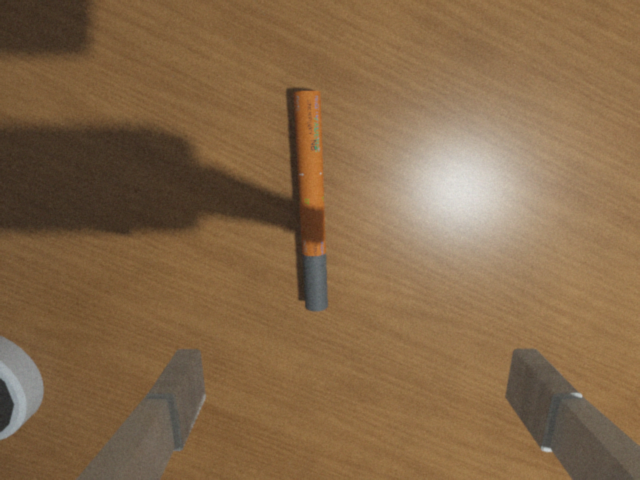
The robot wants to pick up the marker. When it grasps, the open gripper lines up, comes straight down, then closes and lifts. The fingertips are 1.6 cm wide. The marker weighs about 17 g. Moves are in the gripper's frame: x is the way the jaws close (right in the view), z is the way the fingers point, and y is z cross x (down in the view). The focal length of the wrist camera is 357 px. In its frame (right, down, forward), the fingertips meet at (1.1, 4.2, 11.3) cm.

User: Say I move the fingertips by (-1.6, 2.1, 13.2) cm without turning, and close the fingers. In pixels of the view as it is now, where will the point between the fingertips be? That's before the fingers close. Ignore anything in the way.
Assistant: (314, 276)

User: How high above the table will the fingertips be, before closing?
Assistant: 0.8 cm

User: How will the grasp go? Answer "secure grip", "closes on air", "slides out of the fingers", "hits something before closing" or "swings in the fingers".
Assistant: secure grip
